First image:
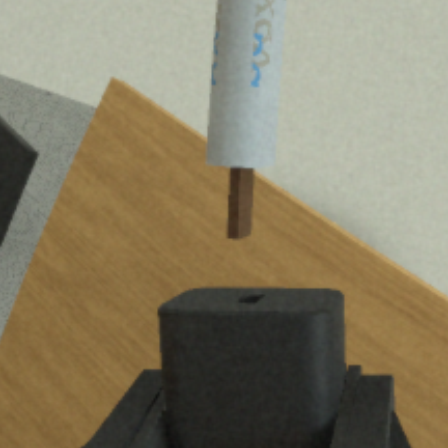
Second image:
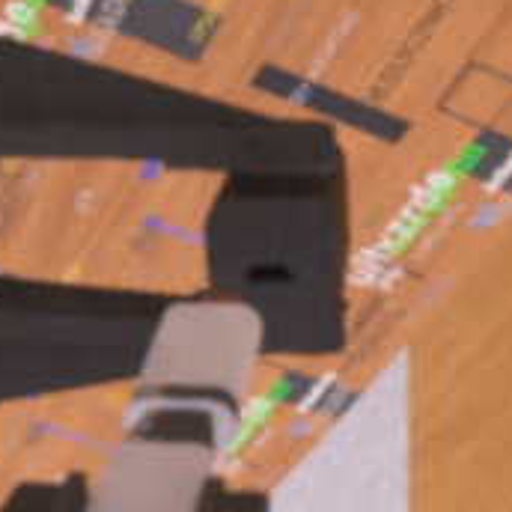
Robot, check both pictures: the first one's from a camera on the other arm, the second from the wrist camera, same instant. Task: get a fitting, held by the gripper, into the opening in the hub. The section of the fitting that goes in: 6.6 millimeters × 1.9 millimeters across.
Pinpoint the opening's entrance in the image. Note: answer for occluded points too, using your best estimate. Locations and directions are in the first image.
x=250, y=298
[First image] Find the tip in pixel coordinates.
x=238, y=236
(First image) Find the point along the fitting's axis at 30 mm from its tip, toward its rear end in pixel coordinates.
x=252, y=6
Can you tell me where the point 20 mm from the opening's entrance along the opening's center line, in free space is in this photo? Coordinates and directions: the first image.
x=247, y=153
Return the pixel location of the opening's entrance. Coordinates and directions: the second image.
x=269, y=273
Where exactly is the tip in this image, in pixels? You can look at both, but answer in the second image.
x=222, y=297
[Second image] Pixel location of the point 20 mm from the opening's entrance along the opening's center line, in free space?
x=254, y=325
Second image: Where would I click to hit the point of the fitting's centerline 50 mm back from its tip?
x=157, y=495
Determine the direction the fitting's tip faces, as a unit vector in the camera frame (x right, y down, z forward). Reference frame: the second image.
[0.00, -0.37, 0.93]
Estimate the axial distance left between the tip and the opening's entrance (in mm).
9.2 mm
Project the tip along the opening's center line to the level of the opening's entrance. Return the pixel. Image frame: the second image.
x=230, y=274
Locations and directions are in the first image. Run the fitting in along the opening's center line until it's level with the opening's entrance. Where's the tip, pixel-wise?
x=240, y=306
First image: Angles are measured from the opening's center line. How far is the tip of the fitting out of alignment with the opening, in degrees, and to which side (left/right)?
4 degrees, left
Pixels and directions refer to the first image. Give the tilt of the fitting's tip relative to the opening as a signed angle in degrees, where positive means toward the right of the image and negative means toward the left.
-4°
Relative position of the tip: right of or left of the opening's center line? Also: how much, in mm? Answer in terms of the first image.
left, 1.4 mm
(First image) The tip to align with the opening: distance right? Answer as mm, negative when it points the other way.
+1.4
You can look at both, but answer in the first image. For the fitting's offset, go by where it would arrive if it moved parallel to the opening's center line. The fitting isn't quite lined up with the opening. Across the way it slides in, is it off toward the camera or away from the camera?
toward
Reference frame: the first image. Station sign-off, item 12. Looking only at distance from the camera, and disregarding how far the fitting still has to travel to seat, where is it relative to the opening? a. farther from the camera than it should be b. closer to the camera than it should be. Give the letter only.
b
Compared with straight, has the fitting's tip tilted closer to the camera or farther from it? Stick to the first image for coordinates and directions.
Farther from the camera.
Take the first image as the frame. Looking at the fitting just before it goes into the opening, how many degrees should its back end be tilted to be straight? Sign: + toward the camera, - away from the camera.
-2°
